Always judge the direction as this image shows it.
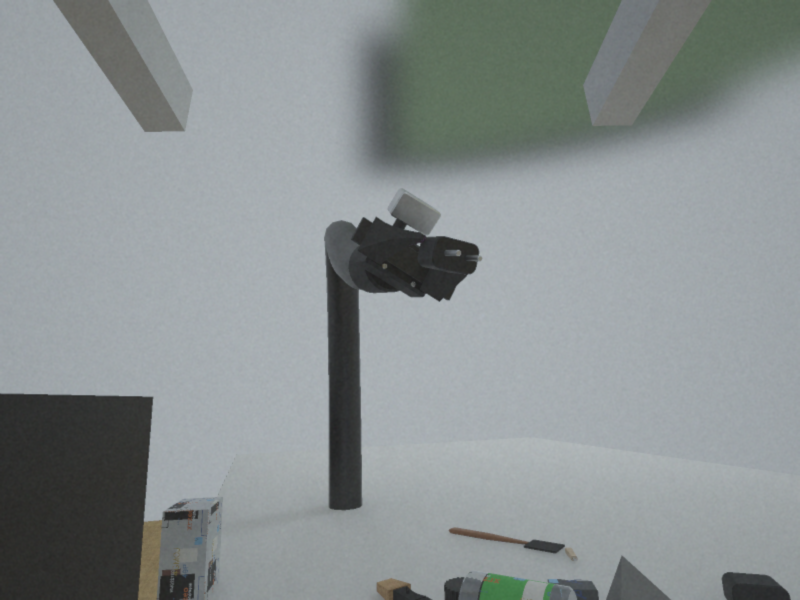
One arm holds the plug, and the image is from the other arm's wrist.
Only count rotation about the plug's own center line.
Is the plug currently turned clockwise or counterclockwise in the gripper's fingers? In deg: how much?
Counterclockwise, 19 degrees
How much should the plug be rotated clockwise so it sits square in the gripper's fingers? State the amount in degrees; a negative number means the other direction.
19
